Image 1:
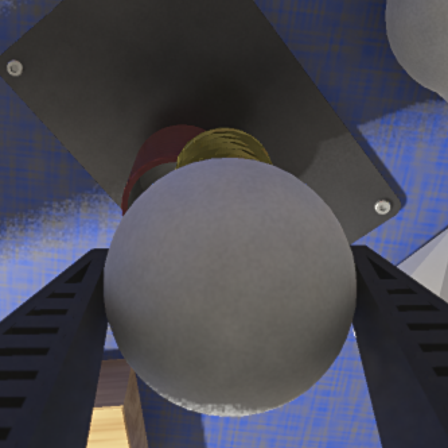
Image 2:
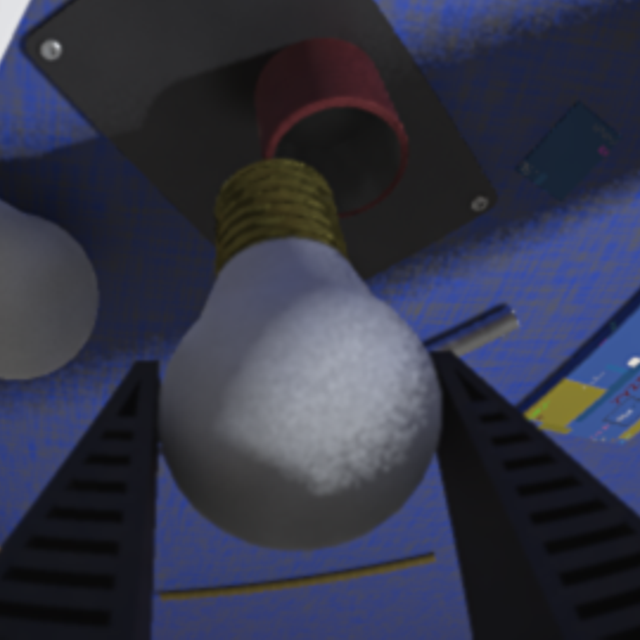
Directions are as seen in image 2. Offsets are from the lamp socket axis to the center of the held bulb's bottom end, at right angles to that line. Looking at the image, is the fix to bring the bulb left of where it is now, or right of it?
The fix is to bring it right.
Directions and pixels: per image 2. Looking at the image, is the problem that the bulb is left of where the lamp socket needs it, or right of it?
It's left of it.
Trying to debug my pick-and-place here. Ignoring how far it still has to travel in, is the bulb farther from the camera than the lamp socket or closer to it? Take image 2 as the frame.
Farther
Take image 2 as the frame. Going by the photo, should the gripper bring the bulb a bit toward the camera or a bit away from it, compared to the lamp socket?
A bit toward the camera, 7 mm.
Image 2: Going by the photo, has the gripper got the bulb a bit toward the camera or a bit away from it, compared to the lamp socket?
A bit away from the camera, 7 mm.
